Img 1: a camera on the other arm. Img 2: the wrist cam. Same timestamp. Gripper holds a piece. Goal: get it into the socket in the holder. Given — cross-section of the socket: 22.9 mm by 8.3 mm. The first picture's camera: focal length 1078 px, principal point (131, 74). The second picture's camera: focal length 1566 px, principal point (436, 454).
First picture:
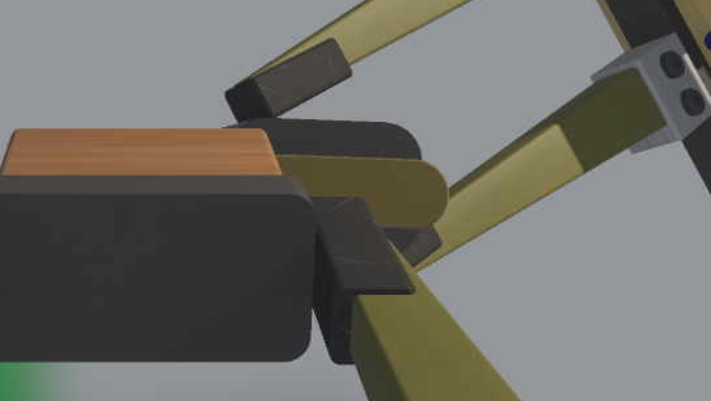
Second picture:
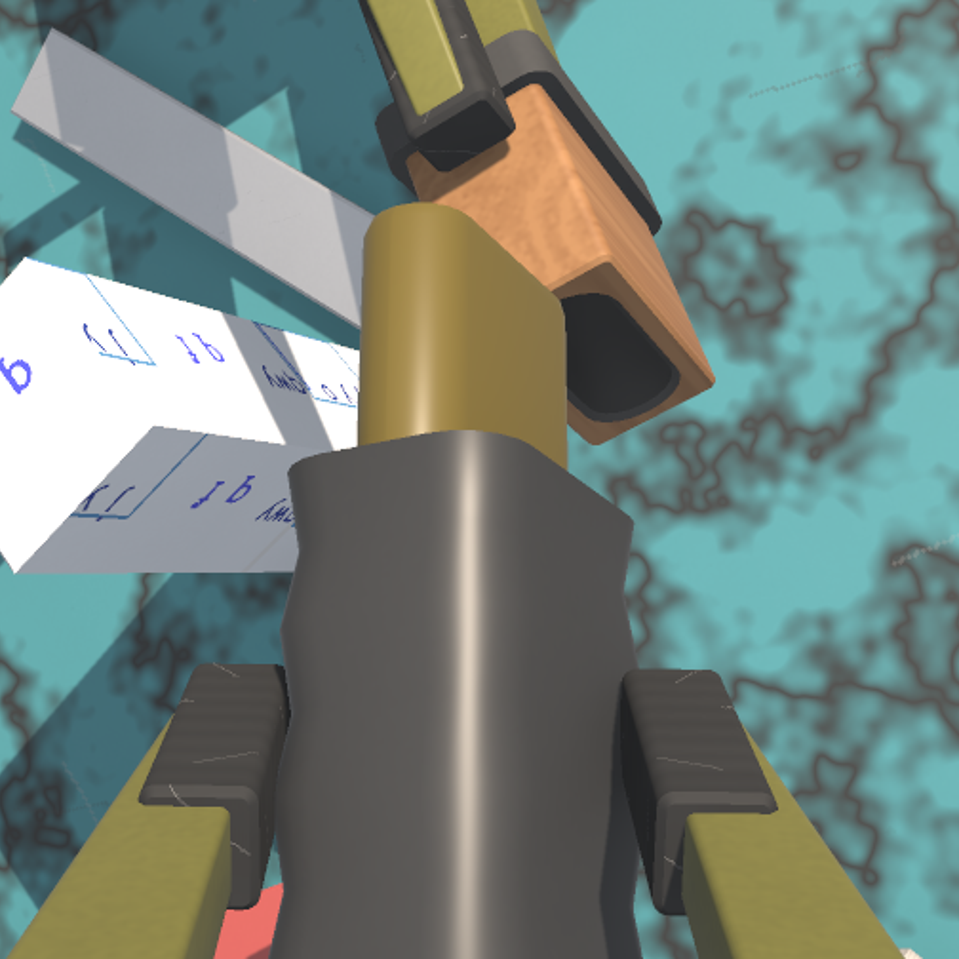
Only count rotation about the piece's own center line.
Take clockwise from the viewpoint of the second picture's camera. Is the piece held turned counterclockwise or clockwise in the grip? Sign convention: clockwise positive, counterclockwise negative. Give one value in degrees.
-29

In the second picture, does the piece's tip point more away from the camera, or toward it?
Away
